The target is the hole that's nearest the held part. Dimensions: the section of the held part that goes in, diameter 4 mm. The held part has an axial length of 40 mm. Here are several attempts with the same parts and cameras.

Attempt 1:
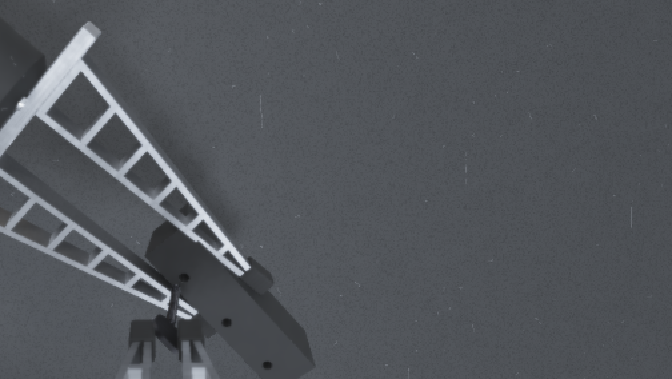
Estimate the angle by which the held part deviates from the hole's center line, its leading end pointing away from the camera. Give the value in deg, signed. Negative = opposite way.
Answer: -1

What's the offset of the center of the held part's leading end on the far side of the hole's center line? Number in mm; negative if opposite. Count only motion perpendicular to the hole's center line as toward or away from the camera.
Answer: +5.1

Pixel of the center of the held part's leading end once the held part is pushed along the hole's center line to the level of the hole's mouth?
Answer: (176, 287)

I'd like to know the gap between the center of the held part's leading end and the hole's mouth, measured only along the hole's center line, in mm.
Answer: 0.4

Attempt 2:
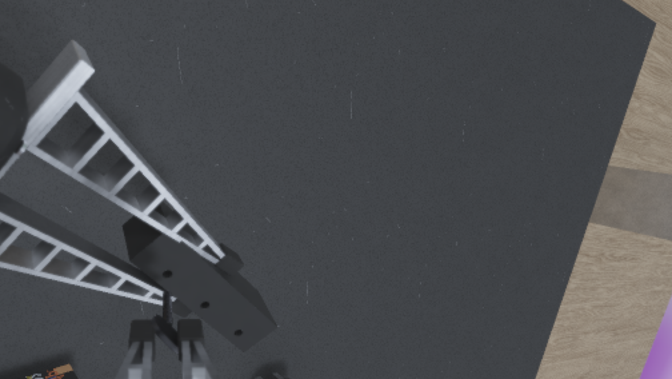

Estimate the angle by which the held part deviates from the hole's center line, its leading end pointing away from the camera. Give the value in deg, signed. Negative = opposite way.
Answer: +17

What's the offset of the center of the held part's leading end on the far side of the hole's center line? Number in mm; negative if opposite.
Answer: +1.5

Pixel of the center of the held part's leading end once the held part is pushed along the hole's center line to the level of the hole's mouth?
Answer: (162, 278)

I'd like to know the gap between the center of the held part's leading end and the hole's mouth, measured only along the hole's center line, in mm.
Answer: 10.9

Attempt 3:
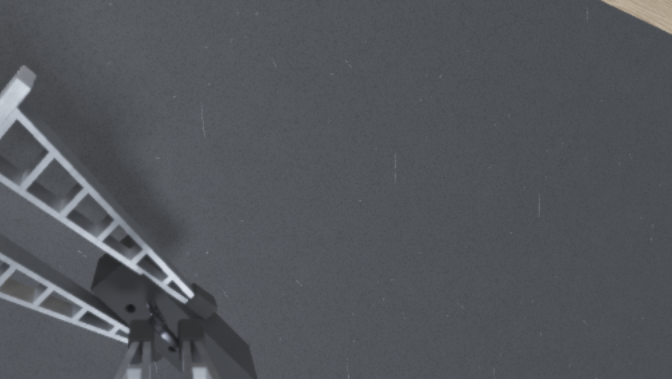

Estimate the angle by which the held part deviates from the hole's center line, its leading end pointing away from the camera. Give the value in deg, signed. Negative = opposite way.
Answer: +15

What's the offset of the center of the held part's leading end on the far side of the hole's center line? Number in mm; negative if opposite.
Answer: -3.4

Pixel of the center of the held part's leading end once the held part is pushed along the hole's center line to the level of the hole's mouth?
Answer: (151, 303)

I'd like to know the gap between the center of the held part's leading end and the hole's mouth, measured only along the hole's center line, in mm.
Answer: 0.9

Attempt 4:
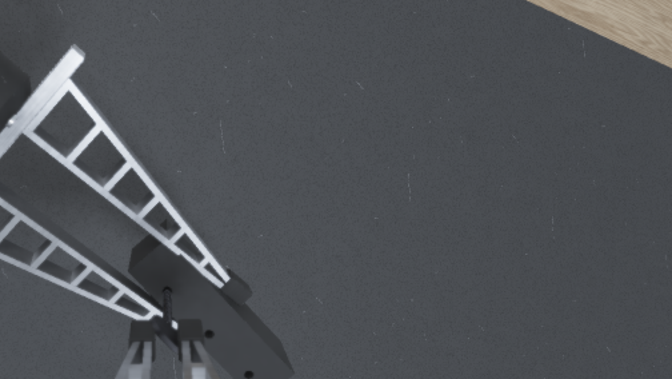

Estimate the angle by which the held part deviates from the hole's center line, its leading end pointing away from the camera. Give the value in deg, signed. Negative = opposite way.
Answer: 0

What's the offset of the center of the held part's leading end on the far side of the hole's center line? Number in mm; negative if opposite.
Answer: 0.0

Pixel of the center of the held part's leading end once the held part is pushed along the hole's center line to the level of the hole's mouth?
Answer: (167, 291)

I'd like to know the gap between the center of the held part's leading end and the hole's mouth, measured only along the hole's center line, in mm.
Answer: 2.4

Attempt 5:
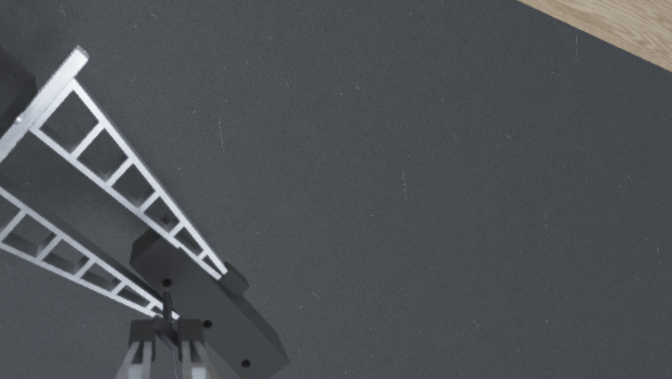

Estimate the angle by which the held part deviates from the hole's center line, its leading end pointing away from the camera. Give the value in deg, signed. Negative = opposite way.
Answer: 0

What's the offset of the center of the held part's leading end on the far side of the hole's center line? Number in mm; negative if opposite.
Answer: 0.0

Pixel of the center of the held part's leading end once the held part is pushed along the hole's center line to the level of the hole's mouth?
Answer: (166, 283)

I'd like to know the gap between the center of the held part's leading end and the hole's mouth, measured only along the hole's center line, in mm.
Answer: 11.5

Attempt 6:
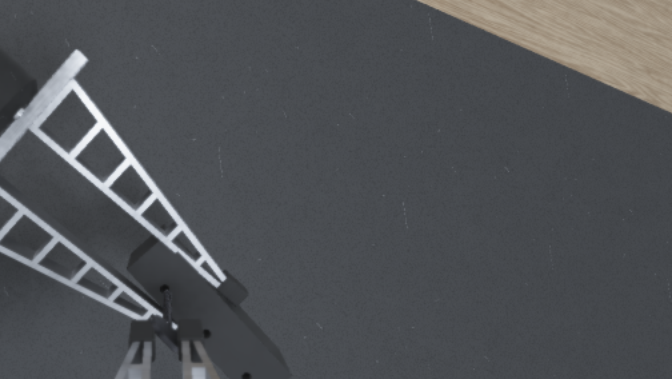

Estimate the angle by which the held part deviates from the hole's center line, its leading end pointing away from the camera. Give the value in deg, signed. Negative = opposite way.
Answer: -6

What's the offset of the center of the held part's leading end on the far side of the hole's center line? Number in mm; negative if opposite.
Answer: -0.5

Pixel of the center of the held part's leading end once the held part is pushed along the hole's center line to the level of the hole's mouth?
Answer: (167, 288)

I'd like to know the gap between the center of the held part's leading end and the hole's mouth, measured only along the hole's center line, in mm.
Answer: 7.3

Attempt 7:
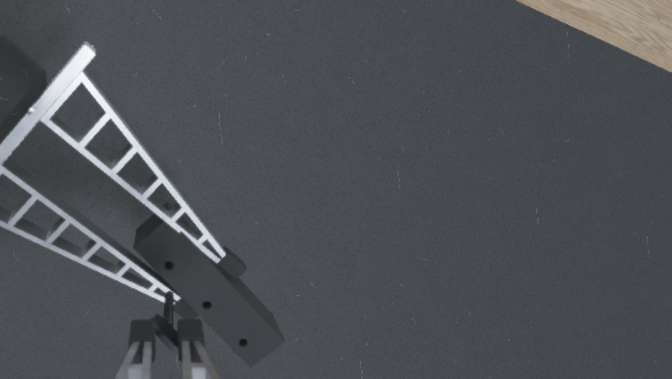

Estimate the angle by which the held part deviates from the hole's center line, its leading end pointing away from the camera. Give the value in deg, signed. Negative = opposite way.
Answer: +1

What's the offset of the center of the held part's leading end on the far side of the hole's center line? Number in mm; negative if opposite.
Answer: +2.8

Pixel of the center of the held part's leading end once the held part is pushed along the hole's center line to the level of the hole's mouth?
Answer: (168, 271)

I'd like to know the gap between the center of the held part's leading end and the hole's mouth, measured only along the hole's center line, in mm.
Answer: 26.3

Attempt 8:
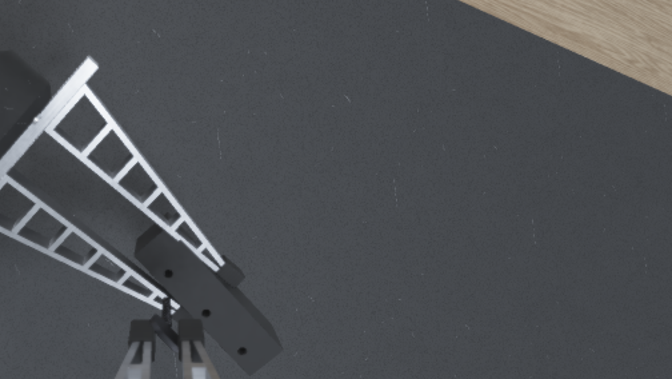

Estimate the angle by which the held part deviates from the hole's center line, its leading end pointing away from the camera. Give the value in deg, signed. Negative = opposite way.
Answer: +3

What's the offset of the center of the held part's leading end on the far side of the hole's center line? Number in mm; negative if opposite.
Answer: +1.1

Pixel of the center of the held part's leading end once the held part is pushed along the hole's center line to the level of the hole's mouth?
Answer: (166, 276)

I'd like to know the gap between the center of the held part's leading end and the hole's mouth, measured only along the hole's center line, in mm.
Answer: 29.6
